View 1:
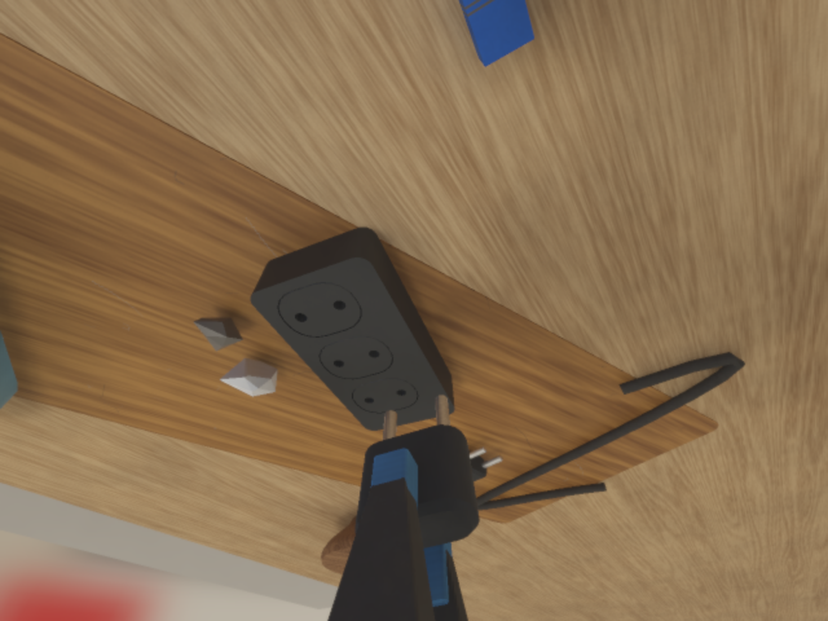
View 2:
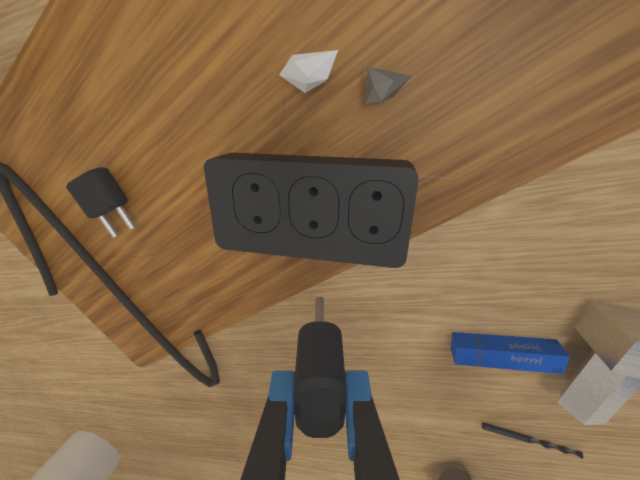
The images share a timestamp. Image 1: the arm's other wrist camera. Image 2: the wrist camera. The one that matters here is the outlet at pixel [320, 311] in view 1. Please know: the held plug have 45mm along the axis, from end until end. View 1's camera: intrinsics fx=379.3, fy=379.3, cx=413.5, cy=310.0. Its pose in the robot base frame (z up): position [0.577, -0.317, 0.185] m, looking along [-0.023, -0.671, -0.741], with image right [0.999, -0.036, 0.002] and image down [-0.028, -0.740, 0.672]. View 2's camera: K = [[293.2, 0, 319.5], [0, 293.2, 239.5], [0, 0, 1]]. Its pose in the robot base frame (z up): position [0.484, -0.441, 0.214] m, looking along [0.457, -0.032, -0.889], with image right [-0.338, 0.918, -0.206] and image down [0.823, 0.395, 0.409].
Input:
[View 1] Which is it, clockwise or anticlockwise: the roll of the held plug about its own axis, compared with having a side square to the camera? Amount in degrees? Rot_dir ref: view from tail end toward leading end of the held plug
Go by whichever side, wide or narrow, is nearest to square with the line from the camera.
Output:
Anticlockwise, 21 degrees
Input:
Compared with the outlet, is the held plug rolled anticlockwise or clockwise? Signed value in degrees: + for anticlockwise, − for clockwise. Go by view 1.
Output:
0
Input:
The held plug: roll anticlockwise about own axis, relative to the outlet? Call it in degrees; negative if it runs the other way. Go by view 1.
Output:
0
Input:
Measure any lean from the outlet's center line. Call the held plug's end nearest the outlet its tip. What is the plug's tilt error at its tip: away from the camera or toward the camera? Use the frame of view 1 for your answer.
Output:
The tip is off by 13° away from the camera.
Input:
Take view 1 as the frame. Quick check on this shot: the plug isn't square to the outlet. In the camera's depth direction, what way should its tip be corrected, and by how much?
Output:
Toward the camera, 13°
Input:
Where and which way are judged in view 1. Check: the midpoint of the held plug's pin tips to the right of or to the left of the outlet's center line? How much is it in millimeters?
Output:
Right, 41.0 mm
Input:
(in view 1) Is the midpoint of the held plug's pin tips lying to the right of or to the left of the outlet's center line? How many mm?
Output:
Right, 41.0 mm
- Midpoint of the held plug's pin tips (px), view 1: (415, 406)
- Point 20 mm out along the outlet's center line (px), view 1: (310, 346)
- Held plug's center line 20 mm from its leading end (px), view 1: (416, 453)
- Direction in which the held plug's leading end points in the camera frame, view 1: [0.00, -0.49, 0.87]
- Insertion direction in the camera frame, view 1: [0.00, -0.67, 0.74]
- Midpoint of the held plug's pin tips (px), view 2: (320, 315)
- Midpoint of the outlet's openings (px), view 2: (375, 213)
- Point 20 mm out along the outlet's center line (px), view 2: (373, 227)
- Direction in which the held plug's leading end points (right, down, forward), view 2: [0.00, -0.49, 0.87]
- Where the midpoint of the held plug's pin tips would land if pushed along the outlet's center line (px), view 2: (335, 268)
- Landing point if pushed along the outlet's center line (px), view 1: (415, 320)
